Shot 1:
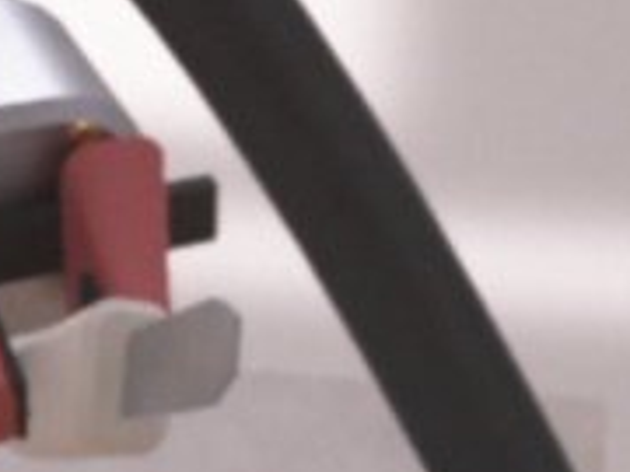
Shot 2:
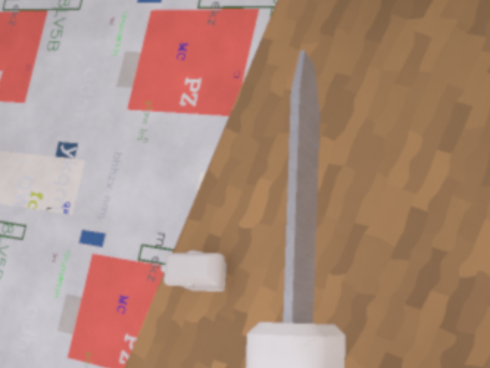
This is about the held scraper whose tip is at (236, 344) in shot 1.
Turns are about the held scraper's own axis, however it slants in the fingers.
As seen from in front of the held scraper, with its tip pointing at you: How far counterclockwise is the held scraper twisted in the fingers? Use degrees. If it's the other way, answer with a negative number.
-19
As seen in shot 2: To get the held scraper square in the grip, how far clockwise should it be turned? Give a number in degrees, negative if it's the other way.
19
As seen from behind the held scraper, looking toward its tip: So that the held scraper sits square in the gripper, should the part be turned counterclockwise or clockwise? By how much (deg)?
clockwise, 19°
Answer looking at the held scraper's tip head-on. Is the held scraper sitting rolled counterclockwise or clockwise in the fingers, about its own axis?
clockwise
